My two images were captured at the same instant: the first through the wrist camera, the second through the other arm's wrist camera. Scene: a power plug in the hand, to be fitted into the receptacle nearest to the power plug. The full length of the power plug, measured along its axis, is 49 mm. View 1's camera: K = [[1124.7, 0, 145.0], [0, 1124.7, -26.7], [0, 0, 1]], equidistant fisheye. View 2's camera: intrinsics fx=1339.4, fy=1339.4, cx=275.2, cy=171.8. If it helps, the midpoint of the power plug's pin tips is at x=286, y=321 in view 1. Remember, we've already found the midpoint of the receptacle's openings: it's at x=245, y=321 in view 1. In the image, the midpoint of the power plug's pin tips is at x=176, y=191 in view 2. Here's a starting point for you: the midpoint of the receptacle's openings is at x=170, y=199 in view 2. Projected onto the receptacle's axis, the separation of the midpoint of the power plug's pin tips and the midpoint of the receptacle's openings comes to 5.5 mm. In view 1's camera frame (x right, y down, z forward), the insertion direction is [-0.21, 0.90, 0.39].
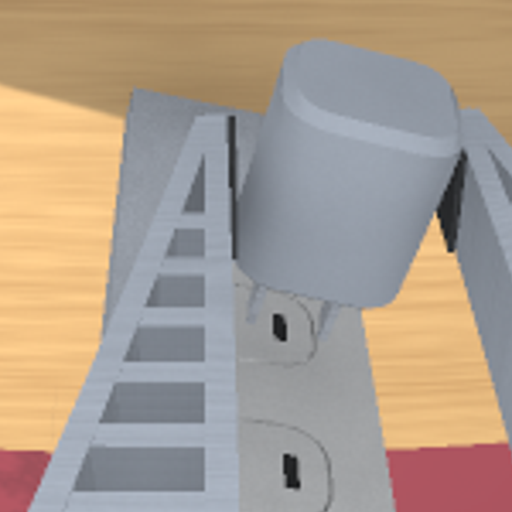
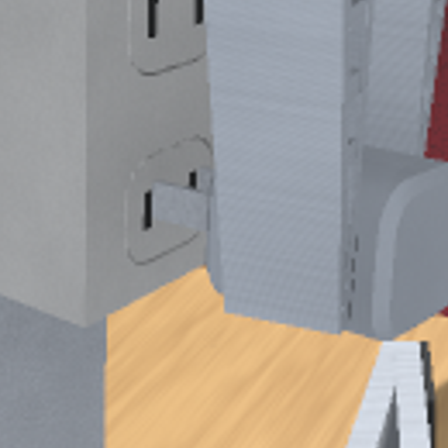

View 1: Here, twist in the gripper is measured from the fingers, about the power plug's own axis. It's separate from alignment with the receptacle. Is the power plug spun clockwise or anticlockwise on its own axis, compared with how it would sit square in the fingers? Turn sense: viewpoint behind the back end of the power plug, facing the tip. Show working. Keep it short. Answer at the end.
Across its tip, its midline runs from x=246, y=312 to x=326, y=330
Square in the fingers, that would run from x=246, y=315 to x=325, y=327
So it's rolled about 6° clockwise
=> clockwise
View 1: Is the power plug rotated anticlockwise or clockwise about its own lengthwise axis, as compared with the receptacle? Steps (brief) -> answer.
Across its tip, its midline runs from x=246, y=312 to x=326, y=330
Matched to the receptacle, that would run from x=246, y=314 to x=325, y=327
So it's rolled about 5° clockwise
=> clockwise
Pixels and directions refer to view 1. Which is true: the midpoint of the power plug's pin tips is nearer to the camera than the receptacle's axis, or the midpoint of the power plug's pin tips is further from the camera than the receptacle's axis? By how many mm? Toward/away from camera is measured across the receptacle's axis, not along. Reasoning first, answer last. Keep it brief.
View 1: tip at x=286, y=321, receptacle at x=245, y=321
View 2: tip at x=176, y=191, receptacle at x=170, y=199
Let g be the gap along the axis, d the offset away from view 1's camera, and s the offset to the right in view 1
s ≈ 6.8 mm
In view 1 it looks 2.3 mm out along the axis: 0.78 g + 0.62 d - 0.01 s = 2.3
In view 2 it looks -1.8 mm across the axis (down is positive): 0.98 d + 0.2 s = -1.8
Solving: g = 5.6 mm, d = -3.2 mm
=> nearer, 3.2 mm
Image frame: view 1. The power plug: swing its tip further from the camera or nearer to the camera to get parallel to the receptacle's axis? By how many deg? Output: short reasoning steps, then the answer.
Tip at x=286, y=321
30 mm back along its center line: x=339, y=186
If it were straight, that would be at x=339, y=180
The difference has a component of 5.2 px nearer to the camera
At about 3.23 px/mm, that's 5.2 / 3.23 = 1.6 mm
Its back end leans asin(1.6 / 30) = 3° that way, so its tip points further from the camera
=> nearer, 3 deg
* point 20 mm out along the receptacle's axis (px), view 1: x=276, y=233
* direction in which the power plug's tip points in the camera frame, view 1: [-0.21, 0.87, 0.44]
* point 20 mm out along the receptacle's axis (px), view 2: x=263, y=229
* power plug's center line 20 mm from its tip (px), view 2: x=273, y=214
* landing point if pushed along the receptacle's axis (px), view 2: x=151, y=183
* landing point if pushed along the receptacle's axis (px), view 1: x=277, y=344
